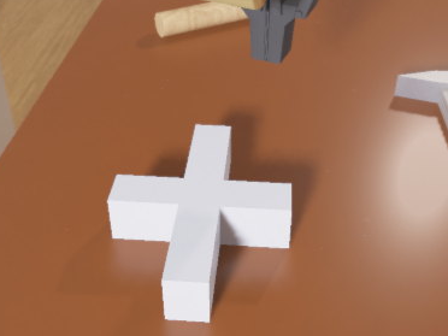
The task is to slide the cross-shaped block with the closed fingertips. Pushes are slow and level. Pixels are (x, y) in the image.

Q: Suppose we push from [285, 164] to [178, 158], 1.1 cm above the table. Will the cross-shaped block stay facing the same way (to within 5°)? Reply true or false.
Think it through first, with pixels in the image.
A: In the image, it goes mostly left.
The center of mass is at [201, 211]. Projected to the push's height, it's at [202, 217].
The push's line passes above the center of mass.
Pushing left, above the center of mass, turns it counterclockwise.
Answer: false
